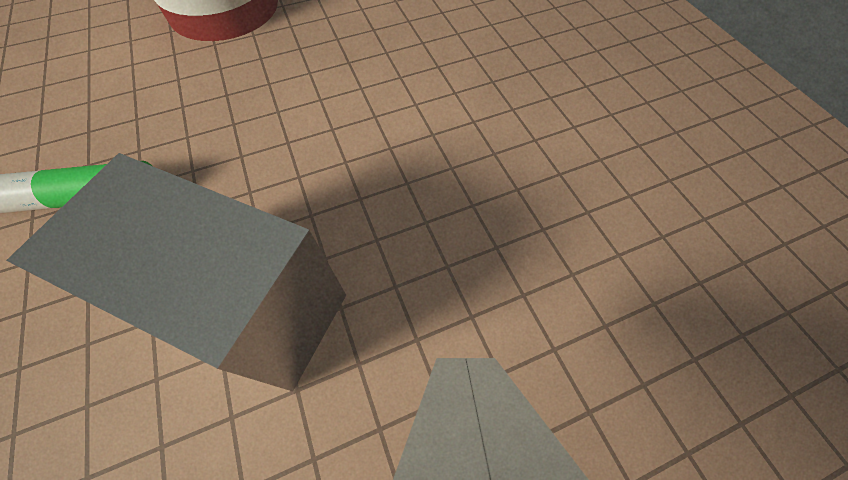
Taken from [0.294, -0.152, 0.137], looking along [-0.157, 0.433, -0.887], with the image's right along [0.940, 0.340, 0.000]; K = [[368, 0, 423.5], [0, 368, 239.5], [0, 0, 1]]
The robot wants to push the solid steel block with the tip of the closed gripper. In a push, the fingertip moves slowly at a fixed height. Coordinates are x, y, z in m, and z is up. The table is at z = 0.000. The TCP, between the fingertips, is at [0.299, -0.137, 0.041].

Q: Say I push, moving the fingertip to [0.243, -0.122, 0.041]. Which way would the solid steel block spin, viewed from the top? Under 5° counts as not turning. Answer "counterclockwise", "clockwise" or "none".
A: counterclockwise

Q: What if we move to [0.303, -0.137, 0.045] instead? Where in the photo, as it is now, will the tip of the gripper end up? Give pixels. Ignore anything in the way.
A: [480, 378]
